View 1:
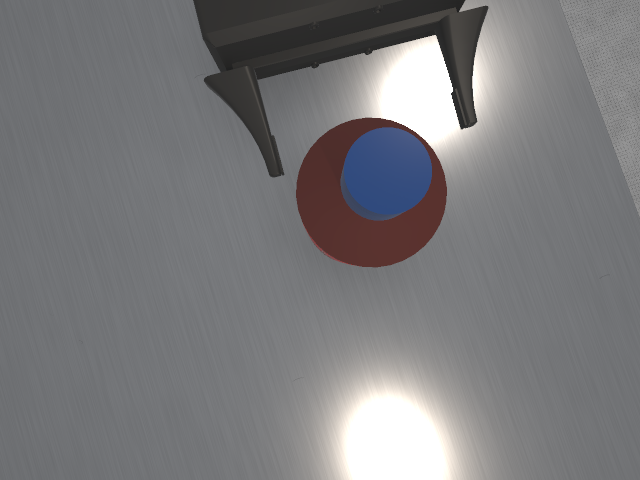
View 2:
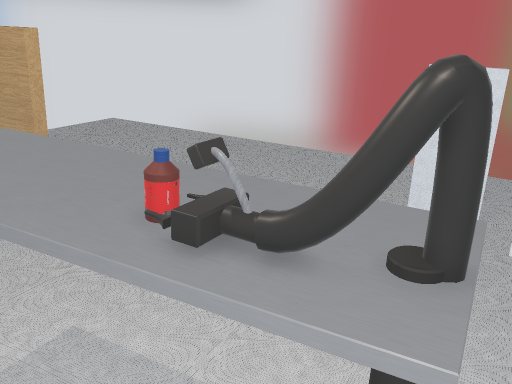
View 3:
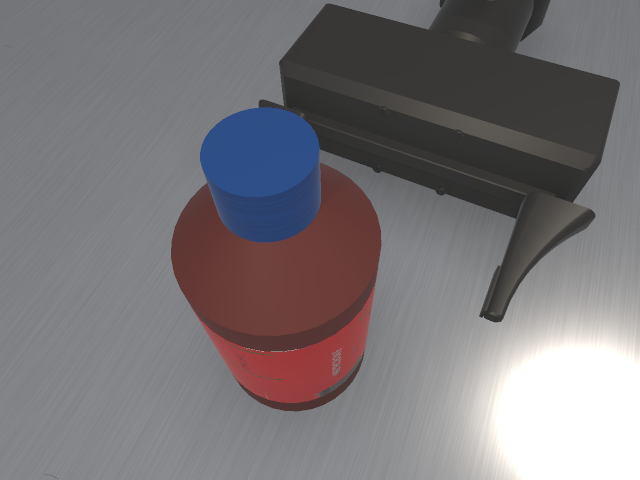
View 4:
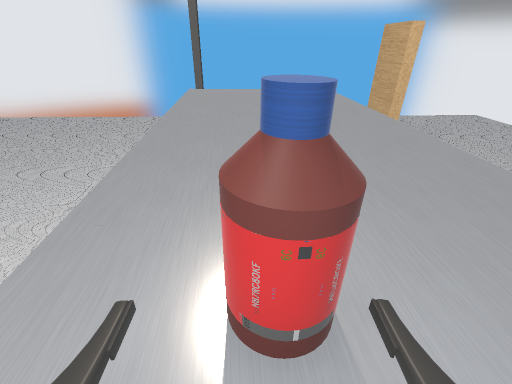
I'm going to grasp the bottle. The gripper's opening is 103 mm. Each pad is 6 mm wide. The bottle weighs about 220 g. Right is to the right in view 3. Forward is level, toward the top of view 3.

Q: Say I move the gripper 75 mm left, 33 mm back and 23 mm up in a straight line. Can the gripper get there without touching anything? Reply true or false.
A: false
